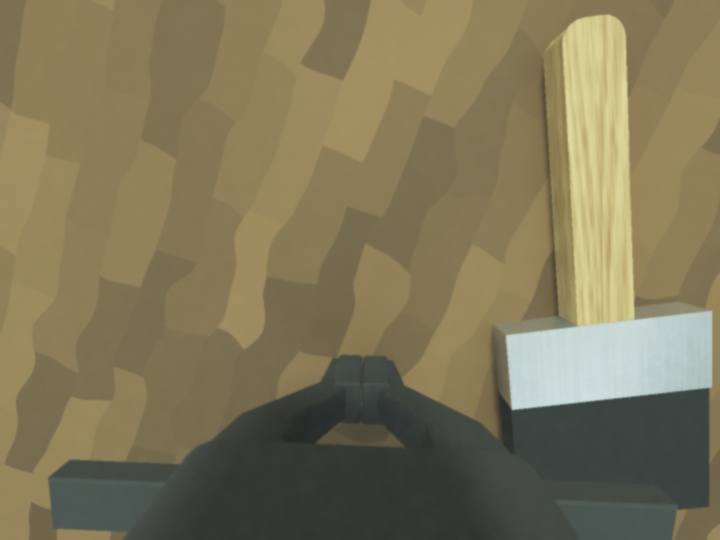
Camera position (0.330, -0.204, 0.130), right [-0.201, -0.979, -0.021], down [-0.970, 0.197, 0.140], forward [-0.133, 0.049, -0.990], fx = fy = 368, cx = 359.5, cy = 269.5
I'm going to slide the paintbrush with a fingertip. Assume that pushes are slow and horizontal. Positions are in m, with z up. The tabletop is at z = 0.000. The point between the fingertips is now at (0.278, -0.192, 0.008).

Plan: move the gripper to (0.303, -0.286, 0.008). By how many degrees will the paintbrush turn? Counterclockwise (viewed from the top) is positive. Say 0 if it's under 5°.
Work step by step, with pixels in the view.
The push goes from (362, 372) to (627, 249).
In the view, it goes mostly right.
The center of mass is at (596, 343).
The push's line passes above the center of mass.
Pushing right, above the center of mass, turns it clockwise.
Answer: -37

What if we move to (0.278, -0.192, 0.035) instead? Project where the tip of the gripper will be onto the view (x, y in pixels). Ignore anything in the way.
(361, 414)

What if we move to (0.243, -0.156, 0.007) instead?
(285, 476)
